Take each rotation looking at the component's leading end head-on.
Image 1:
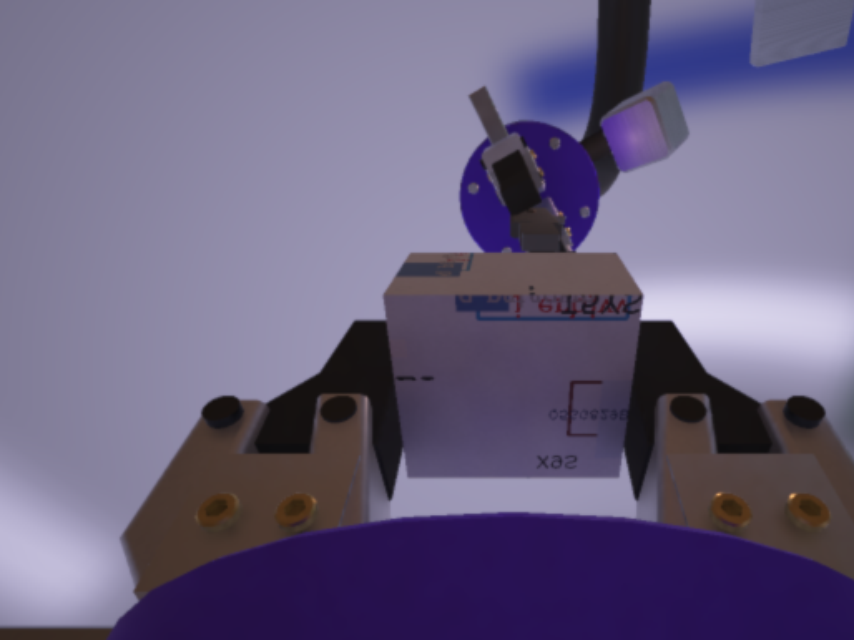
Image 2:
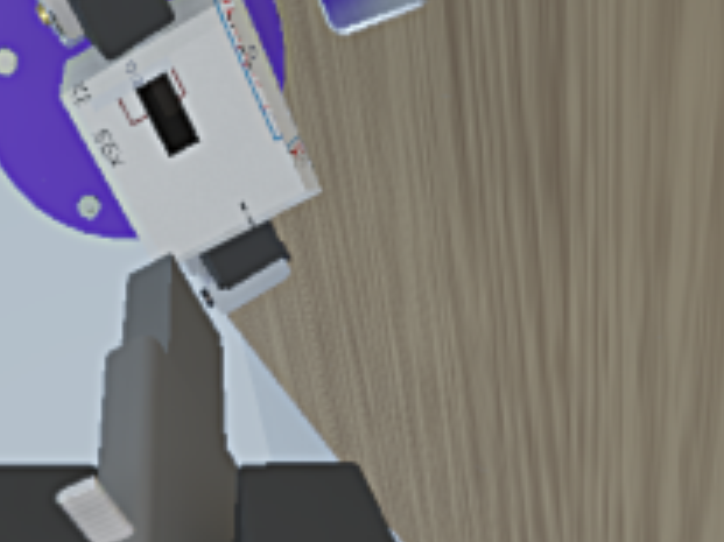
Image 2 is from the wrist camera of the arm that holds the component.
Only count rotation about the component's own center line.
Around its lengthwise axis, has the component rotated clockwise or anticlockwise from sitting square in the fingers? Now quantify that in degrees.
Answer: 29° clockwise
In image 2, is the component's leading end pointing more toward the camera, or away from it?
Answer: away
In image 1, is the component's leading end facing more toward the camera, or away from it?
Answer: toward
